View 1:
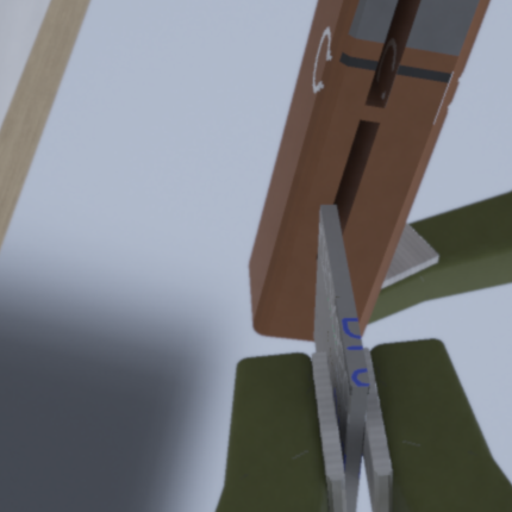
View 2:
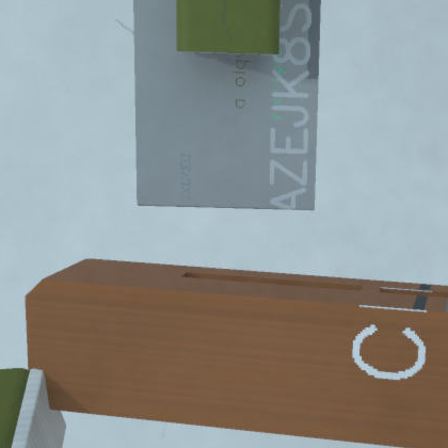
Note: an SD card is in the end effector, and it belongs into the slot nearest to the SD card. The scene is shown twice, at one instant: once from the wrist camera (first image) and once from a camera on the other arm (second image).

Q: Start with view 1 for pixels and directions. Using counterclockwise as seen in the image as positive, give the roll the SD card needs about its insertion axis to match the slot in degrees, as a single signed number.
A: -12
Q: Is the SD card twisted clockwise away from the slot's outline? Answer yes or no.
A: No
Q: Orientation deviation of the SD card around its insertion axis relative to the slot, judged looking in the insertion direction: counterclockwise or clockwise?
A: counterclockwise
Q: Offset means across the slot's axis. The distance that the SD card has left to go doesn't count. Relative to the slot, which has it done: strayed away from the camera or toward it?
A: away
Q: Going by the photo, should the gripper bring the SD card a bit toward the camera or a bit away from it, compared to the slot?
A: A bit toward the camera, 5.6 mm.
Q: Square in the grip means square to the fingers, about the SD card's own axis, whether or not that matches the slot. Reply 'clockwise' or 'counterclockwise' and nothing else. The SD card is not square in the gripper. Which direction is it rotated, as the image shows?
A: clockwise
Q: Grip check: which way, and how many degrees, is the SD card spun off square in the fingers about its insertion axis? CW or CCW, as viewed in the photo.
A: CW 5°
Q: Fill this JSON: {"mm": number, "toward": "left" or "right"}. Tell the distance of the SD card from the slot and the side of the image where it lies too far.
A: {"mm": 4.9, "toward": "left"}
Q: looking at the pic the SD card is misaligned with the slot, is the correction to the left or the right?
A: to the right
